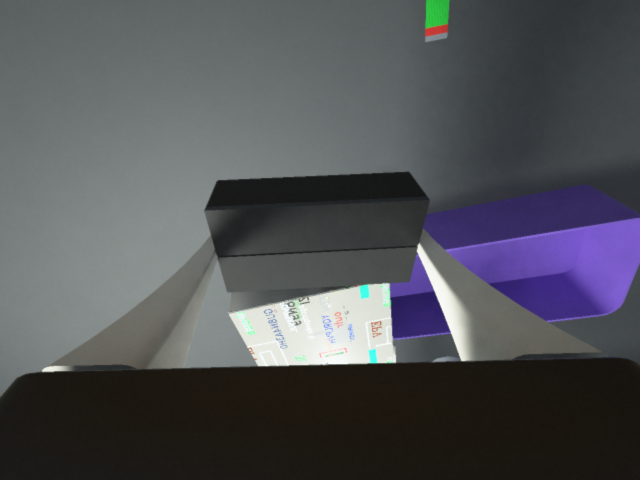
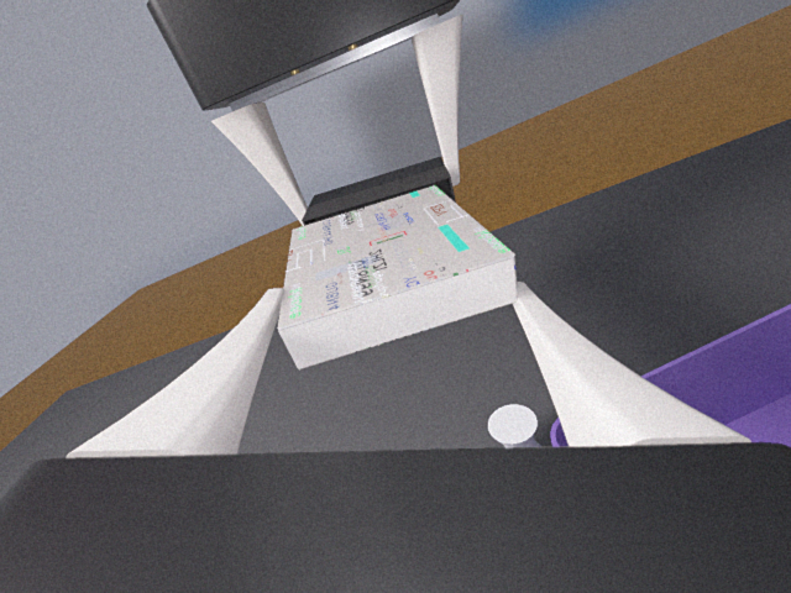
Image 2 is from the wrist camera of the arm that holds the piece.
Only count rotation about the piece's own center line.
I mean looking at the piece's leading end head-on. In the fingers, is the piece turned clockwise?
Yes
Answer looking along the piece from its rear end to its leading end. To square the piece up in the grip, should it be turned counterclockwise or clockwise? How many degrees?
Clockwise, 13°
